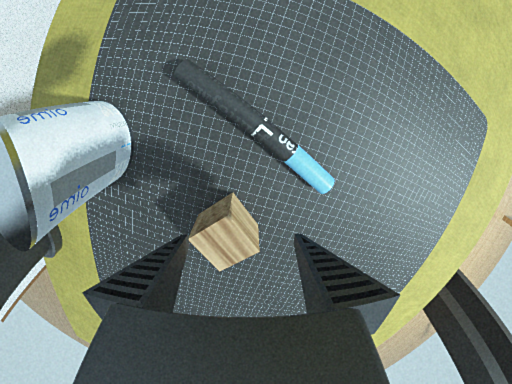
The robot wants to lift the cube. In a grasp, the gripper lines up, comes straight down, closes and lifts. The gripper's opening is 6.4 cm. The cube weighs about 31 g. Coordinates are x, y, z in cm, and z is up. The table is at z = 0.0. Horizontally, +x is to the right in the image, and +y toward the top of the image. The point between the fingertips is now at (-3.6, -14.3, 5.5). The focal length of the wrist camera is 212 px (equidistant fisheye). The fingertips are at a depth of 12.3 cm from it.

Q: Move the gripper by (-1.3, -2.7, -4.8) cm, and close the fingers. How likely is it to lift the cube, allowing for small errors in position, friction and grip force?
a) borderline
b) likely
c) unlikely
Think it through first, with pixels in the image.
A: Open fingertips: (193, 231) and (266, 231)
Their height above the table: 0.7 cm
Way in: clear.
The fingers overlap it by 3.1 cm from their tips.
Width at the pads: 4.7 cm
Once gripped, the pads press on it about 10° from head-on.
Weight: about 31 g
Center of mass: (226, 231), 0.9 cm horizontally from the middle of where it's gripped
The pads can hold that.
Answer: b

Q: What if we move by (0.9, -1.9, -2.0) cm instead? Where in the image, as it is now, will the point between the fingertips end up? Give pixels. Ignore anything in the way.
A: (255, 245)

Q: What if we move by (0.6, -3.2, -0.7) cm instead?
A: (252, 270)

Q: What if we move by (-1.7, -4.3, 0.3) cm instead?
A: (219, 290)

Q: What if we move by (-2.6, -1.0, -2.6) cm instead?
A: (207, 229)

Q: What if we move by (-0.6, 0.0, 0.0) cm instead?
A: (231, 240)

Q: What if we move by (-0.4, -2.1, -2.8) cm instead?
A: (238, 239)
